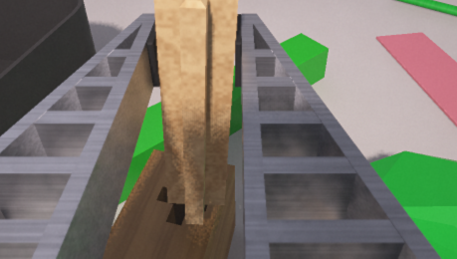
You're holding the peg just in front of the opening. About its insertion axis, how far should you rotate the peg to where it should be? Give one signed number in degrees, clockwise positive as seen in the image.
+13.3°
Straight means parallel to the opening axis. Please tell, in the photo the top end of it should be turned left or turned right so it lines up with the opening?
left
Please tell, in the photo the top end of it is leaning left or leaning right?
right
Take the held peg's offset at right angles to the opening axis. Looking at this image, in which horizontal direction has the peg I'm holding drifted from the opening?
To the right.
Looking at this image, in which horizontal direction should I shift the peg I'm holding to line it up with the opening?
To the left.
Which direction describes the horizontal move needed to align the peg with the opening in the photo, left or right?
Left
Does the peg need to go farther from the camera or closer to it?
Farther from the camera, by 7.6 mm.
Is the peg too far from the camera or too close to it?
Too close to the camera, by 7.6 mm.
